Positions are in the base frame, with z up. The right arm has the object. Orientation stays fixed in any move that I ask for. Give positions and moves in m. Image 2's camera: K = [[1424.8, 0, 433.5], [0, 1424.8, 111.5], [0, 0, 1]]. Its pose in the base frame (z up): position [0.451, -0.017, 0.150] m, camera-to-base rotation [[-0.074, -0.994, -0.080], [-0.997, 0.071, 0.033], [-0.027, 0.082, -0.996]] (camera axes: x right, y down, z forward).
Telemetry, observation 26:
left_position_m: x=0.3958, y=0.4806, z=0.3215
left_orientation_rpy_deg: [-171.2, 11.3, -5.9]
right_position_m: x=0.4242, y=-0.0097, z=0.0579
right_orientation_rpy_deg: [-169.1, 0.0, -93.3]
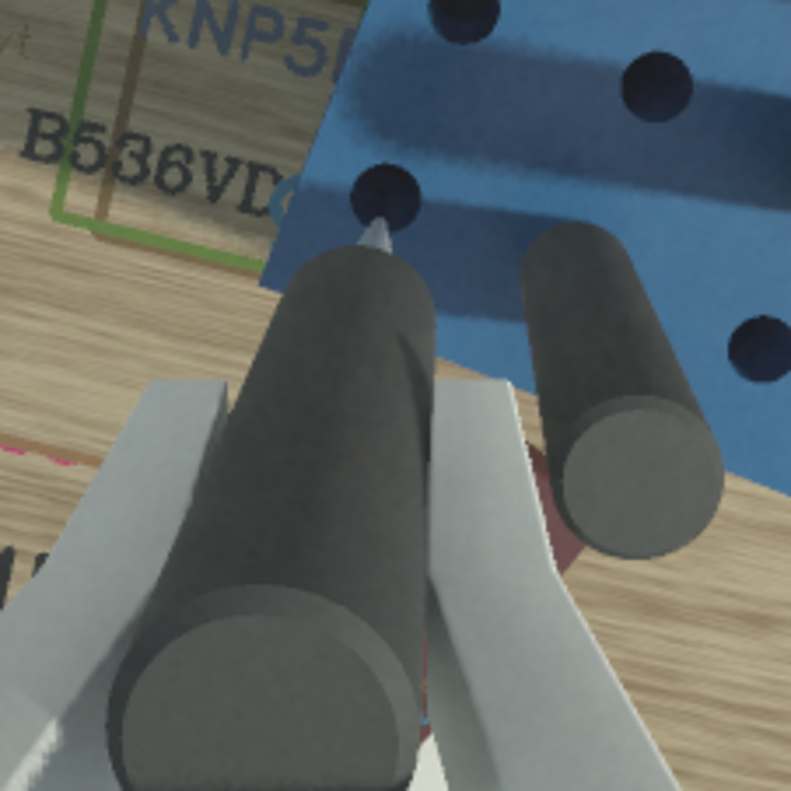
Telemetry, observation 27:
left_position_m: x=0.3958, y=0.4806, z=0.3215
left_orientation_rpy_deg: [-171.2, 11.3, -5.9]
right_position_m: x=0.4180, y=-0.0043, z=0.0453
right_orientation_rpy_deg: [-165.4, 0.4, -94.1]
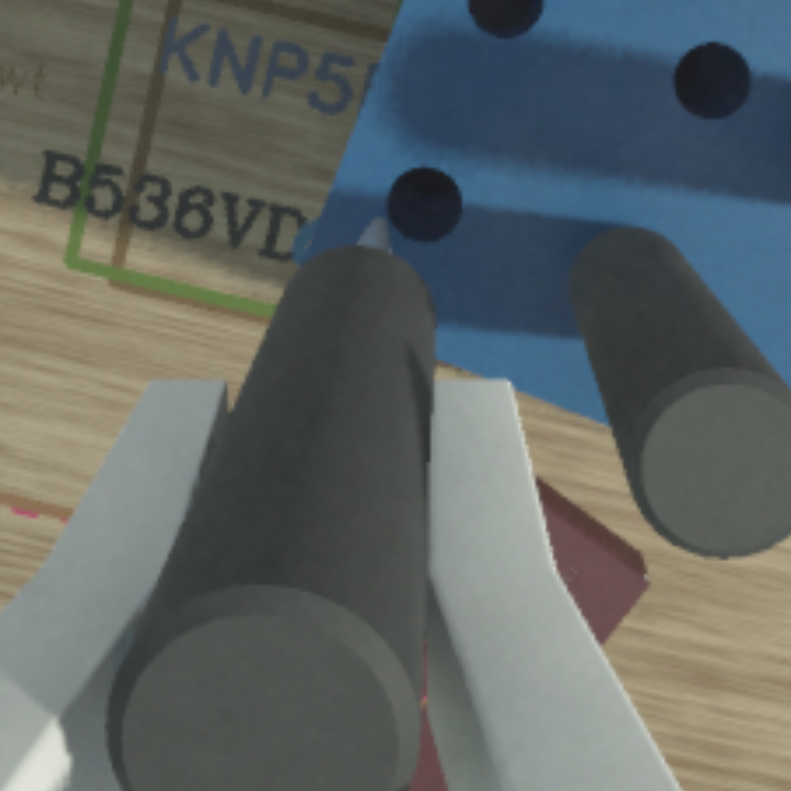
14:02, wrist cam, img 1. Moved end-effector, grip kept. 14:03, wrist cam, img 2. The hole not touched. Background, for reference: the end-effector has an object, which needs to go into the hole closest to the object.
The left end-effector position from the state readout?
x=0.3958, y=0.4806, z=0.3215
